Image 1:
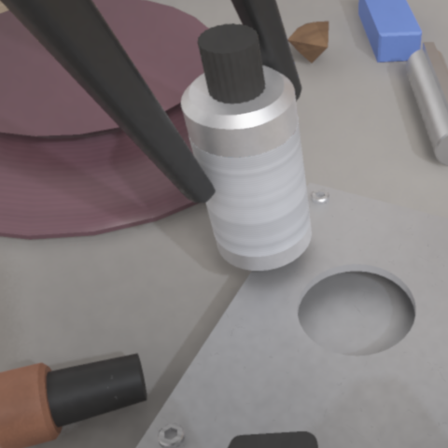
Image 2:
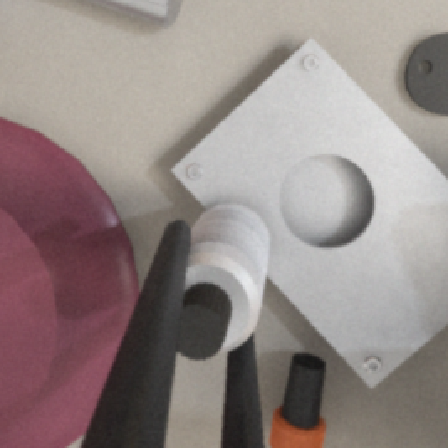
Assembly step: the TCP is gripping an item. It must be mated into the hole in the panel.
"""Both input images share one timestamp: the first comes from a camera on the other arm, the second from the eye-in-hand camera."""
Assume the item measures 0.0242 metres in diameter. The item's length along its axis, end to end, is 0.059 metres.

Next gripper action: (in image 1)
Tilt the item's back end 4 deg to the right, pivoting on its leading end. Shift the item 22 mm to the right and 22 mm toward the viewer. Then push it straight in.
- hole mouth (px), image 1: (357, 307)
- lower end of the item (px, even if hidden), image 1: (265, 241)
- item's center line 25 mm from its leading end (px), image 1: (252, 167)
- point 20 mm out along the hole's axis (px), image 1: (359, 250)
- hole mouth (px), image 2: (326, 201)
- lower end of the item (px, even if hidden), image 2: (231, 240)
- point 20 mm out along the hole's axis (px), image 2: (330, 215)
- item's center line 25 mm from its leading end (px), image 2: (219, 270)
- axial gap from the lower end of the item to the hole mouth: 2 mm
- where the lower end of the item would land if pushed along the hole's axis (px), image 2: (232, 238)
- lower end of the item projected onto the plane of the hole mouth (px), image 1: (266, 246)
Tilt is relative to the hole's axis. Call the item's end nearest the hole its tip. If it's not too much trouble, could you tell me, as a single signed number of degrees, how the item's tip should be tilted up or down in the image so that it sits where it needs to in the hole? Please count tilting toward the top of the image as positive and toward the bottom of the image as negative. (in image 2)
-4°
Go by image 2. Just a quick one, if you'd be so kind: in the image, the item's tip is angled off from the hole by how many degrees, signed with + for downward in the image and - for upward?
-4°
